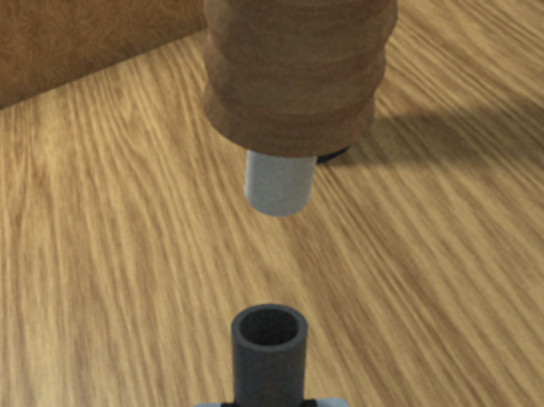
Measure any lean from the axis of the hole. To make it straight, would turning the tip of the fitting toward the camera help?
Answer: Yes

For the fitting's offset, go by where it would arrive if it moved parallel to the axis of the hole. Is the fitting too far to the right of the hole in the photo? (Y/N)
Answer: Y

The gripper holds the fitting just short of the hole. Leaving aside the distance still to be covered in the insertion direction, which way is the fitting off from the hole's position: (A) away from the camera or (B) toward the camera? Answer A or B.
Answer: B

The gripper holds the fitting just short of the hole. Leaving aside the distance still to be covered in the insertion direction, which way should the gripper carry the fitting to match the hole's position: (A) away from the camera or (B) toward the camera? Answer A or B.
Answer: A

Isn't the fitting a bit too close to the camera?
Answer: Yes

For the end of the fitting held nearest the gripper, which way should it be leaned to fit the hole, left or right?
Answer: left

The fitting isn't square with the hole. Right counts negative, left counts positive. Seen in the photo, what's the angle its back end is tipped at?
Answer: -4.9°

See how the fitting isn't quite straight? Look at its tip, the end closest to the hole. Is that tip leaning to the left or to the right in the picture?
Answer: Left
